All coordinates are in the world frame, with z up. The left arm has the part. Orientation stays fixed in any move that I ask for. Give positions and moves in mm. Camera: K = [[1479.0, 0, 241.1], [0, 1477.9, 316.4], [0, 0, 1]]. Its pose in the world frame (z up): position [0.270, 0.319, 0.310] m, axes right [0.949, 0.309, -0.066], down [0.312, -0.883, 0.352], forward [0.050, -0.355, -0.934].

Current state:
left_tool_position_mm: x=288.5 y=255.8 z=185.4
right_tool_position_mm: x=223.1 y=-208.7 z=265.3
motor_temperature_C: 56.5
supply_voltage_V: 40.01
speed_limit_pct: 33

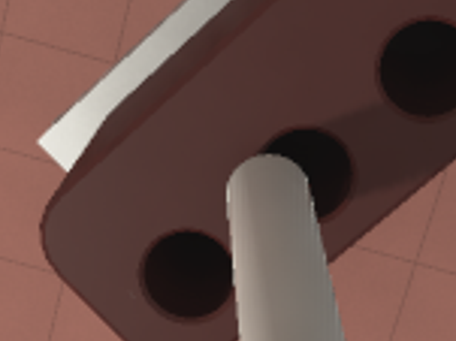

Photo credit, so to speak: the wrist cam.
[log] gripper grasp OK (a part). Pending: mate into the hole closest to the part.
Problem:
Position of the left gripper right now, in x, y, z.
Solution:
x=288.5 y=255.8 z=185.4
